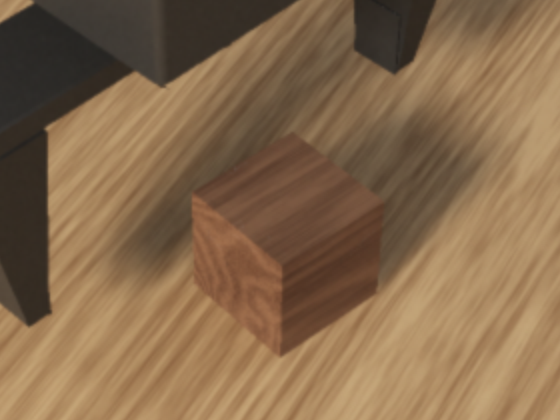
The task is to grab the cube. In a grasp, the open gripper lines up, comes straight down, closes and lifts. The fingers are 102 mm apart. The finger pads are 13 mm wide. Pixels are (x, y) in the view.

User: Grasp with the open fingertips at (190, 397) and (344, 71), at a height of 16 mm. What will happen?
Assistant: It's held firmly, and lifts cleanly.
